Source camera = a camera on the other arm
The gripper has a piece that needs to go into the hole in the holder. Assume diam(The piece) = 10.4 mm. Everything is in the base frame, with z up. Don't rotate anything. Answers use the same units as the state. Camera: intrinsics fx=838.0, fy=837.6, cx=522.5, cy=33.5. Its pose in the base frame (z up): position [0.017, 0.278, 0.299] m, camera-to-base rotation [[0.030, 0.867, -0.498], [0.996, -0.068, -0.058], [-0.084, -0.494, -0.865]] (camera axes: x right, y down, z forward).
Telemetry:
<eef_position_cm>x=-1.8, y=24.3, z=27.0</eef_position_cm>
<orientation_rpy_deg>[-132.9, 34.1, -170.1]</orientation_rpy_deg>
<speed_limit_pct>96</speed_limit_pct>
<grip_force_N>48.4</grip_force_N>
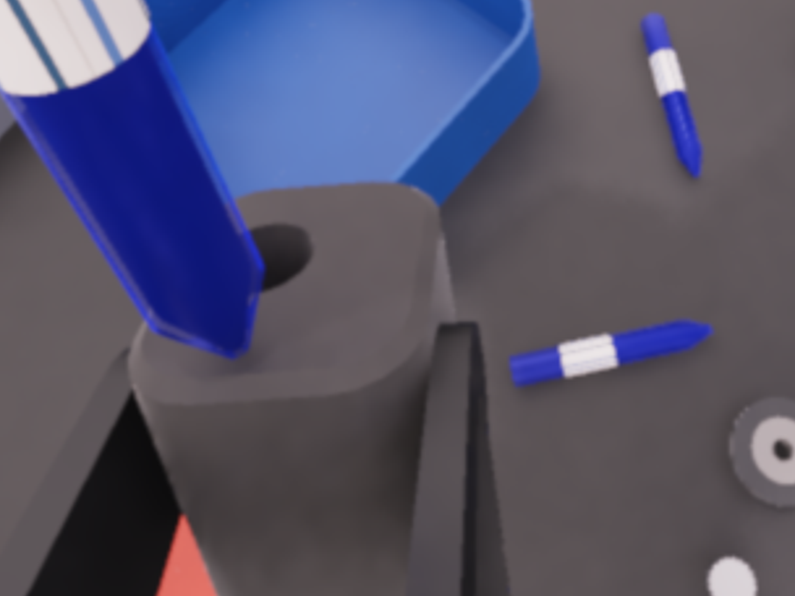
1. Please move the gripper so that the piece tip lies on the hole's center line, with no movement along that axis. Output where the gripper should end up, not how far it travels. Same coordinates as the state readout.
x=-2.9, y=24.1, z=26.2

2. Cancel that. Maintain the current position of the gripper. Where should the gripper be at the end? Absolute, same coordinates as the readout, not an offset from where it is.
x=-1.8, y=24.3, z=27.0
